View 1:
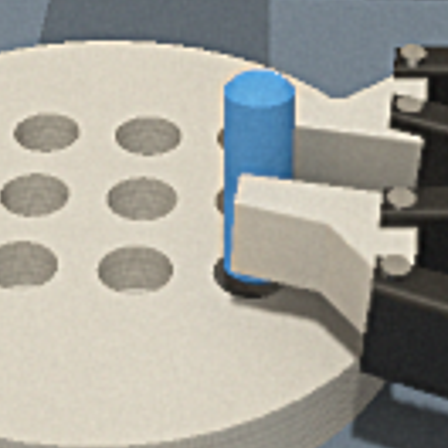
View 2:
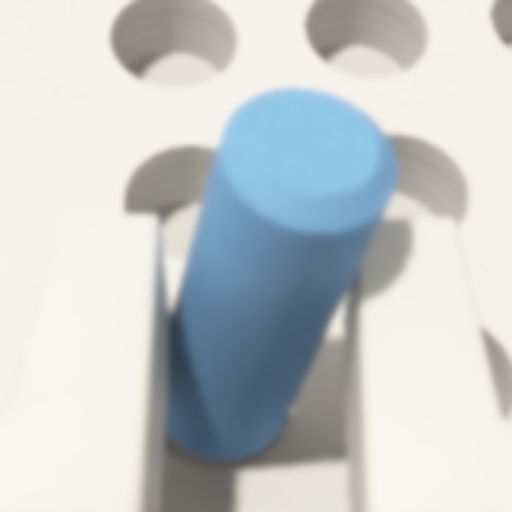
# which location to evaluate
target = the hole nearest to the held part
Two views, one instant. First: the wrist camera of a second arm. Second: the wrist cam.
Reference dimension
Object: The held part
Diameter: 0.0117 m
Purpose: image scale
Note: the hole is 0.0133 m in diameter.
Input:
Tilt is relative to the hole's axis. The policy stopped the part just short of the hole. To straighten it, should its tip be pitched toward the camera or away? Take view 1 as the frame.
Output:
Its tip should be pitched away from the camera.
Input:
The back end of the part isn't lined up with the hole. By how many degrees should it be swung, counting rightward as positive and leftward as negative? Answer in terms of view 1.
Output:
+2°
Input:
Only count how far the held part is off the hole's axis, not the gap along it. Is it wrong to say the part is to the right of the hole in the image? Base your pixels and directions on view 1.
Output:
No
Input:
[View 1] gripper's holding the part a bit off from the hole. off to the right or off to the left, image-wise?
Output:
to the right
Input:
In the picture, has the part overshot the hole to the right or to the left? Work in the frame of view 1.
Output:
It has overshot to the right.
